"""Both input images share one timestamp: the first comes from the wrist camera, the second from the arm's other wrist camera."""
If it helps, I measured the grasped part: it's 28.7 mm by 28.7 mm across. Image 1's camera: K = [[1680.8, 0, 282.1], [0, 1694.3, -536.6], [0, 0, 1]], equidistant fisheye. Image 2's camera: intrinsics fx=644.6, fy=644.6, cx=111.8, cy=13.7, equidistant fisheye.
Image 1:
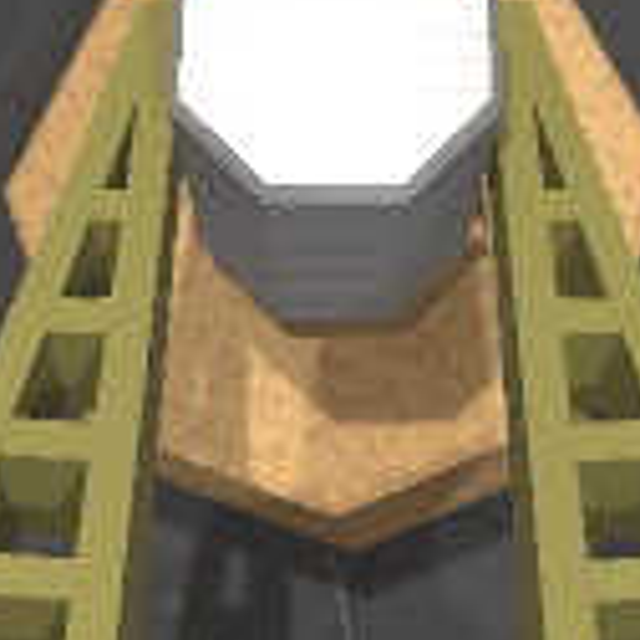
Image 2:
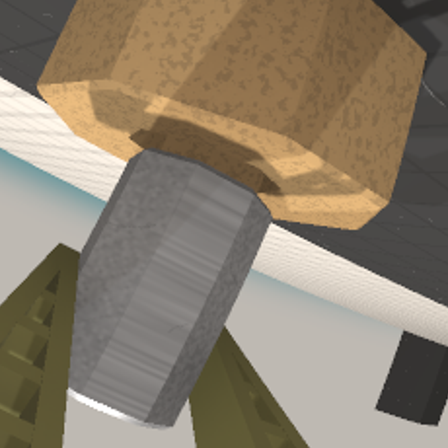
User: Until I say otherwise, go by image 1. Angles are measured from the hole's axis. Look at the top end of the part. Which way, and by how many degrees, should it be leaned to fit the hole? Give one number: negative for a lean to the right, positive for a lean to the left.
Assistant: +4°

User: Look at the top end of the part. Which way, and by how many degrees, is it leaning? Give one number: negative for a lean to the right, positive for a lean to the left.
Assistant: -4°

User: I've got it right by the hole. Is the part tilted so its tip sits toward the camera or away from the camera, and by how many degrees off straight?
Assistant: Tip away from the camera, 3°

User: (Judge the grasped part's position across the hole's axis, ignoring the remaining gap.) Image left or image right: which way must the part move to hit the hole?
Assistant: Image right

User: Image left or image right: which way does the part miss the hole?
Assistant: Image left
